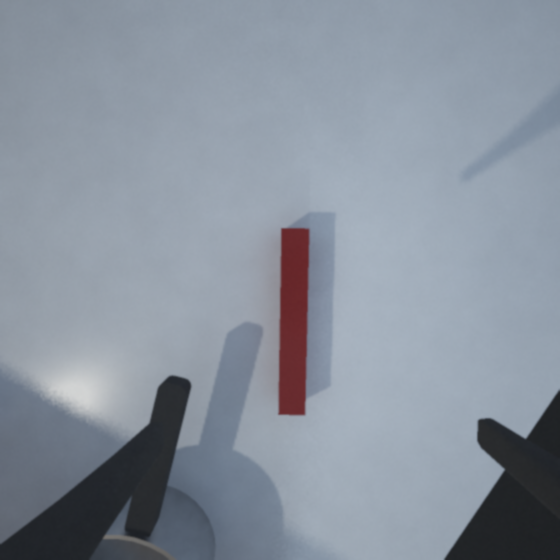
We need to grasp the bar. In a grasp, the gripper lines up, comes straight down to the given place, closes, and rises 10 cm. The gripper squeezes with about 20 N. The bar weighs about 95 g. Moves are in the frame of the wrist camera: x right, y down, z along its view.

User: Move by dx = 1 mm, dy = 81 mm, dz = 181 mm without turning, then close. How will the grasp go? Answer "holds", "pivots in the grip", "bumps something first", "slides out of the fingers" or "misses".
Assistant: misses

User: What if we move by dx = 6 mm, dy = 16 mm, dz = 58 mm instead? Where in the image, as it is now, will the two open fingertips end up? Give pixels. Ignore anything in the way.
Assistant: (222, 403) and (409, 401)

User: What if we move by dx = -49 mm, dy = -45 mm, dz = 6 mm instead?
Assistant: (16, 283) and (307, 278)

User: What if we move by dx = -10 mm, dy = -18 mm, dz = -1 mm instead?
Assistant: (128, 377) and (446, 373)

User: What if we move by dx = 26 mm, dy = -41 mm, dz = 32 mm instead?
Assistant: (258, 293) and (486, 289)
